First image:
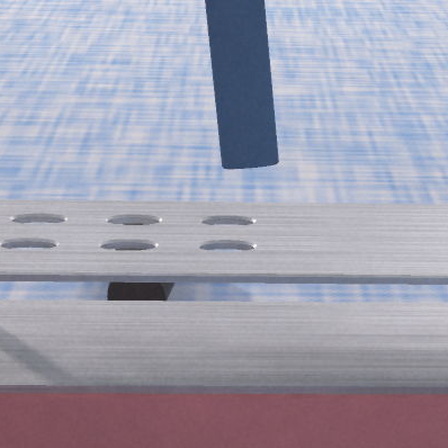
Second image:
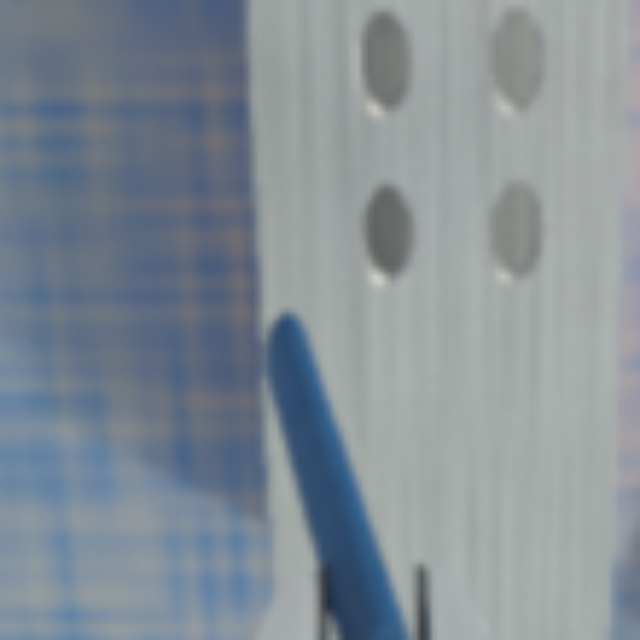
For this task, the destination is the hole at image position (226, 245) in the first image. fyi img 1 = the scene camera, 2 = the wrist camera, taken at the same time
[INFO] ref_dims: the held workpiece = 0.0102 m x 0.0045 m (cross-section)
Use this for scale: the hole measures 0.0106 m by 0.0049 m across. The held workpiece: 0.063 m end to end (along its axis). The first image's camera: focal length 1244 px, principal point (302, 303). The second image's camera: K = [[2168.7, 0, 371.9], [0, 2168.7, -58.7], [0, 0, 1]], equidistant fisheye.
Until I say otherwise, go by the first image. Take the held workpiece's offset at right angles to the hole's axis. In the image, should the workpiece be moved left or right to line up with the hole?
Left

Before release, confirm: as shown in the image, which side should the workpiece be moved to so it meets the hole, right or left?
Left

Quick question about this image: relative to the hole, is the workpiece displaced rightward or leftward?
It's displaced rightward.

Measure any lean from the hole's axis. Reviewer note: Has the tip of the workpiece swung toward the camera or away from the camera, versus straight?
The tip has swung 9.2° toward the camera.

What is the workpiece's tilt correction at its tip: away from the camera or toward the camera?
The tip needs 9.2° away from the camera.

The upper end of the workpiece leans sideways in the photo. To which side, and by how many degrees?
Left, 6.0°

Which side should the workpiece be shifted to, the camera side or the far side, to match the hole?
The far side, 9.4 mm.
